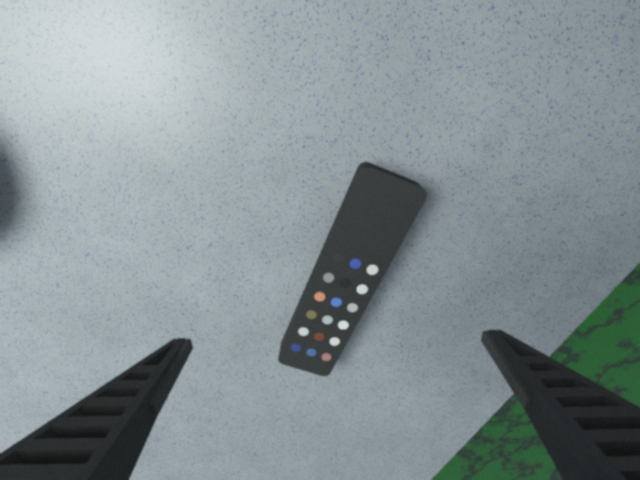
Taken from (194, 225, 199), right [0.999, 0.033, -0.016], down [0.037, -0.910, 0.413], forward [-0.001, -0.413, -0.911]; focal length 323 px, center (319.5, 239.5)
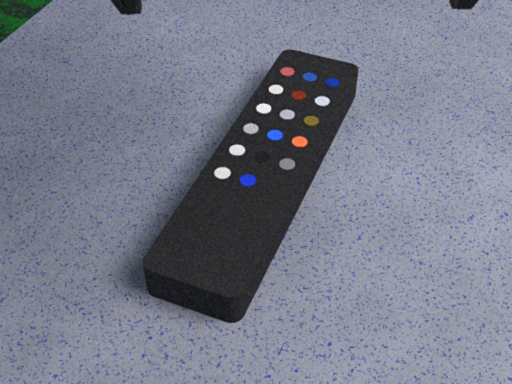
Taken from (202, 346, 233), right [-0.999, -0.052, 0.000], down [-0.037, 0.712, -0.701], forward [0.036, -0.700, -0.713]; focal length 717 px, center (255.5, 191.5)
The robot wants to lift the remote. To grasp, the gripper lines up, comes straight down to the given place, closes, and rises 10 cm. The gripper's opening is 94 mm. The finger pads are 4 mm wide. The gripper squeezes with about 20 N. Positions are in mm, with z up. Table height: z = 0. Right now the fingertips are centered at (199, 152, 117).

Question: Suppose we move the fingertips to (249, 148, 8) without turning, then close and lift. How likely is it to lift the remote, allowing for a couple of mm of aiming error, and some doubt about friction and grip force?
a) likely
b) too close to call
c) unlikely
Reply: b

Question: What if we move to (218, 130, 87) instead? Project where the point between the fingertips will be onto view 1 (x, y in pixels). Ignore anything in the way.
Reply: (371, 332)

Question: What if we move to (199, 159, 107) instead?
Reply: (334, 305)

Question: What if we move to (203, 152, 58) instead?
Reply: (339, 256)

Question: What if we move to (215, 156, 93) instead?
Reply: (373, 290)
